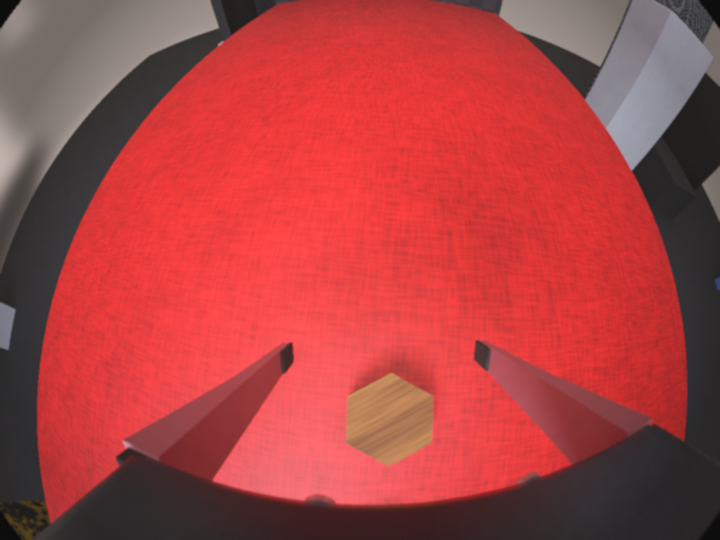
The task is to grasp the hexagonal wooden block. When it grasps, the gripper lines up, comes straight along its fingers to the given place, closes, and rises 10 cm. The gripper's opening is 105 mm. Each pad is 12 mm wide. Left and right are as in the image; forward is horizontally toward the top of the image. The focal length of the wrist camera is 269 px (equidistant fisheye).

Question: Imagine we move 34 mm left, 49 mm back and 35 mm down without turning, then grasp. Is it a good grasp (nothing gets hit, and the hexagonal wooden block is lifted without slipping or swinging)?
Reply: No.

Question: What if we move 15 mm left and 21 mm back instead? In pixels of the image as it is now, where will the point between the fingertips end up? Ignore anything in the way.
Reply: (359, 390)

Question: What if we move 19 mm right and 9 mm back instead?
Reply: (419, 368)

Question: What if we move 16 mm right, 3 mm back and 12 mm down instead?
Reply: (411, 359)

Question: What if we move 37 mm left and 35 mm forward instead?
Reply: (322, 294)

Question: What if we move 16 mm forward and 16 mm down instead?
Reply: (383, 331)

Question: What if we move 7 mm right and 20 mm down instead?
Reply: (394, 356)

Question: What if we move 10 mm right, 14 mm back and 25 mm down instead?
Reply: (399, 377)
